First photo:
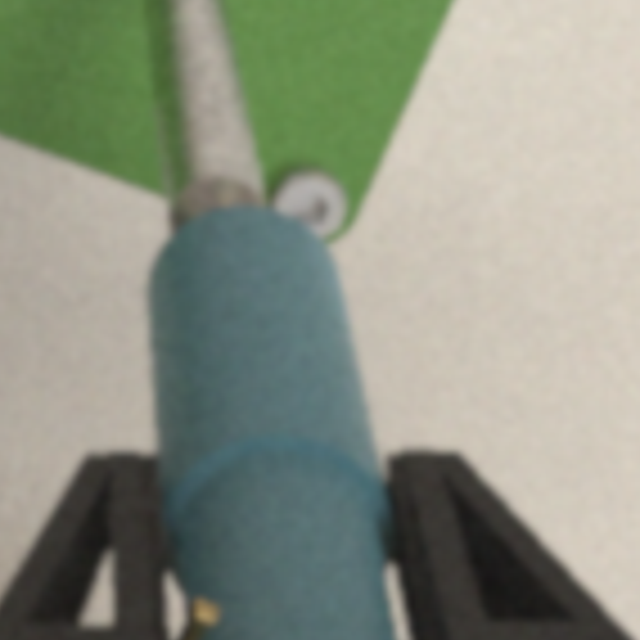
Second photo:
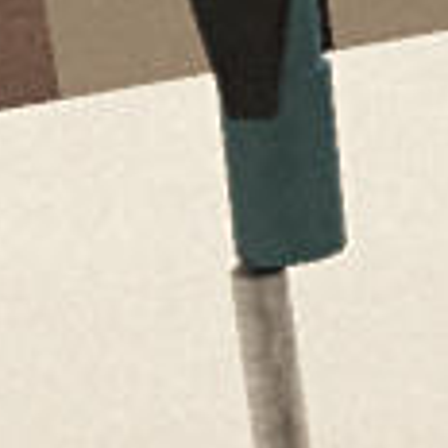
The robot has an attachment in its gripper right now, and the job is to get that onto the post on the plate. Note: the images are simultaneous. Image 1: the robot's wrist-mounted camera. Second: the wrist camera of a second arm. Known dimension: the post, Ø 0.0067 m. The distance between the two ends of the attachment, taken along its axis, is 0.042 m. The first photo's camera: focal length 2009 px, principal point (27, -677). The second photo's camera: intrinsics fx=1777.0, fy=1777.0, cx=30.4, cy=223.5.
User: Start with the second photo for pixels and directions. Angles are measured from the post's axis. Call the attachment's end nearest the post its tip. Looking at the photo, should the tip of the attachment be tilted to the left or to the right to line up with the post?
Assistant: To the right.

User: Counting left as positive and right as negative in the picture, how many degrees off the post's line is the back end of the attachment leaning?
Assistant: -2°

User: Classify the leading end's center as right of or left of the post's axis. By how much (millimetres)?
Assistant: 4 mm right

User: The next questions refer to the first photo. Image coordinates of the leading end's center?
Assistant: (244, 291)

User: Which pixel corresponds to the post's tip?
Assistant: (220, 235)

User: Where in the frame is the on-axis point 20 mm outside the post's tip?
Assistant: (251, 443)

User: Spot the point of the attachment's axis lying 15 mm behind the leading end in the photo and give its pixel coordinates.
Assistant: (266, 456)

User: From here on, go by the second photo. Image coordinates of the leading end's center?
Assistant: (290, 249)

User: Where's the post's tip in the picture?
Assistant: (256, 258)

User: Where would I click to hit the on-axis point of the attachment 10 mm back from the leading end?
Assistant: (282, 165)

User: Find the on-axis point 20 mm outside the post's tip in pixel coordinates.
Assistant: (233, 88)

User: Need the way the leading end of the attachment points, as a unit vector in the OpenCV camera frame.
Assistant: [0.13, 0.96, 0.26]

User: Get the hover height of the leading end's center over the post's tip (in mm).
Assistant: 0

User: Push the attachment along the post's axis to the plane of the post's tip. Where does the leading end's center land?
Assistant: (291, 253)

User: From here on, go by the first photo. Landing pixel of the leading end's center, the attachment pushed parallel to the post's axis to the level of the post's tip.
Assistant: (243, 288)
